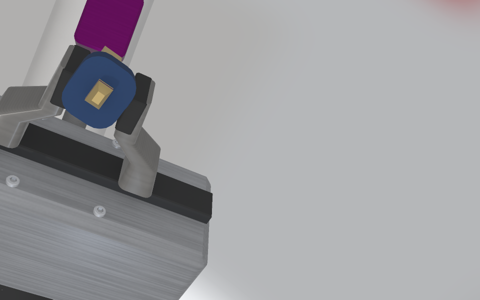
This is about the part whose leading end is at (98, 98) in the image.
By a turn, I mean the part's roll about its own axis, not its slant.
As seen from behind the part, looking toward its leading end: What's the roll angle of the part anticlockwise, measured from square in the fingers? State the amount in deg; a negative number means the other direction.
12.1
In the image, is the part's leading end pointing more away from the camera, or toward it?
Toward
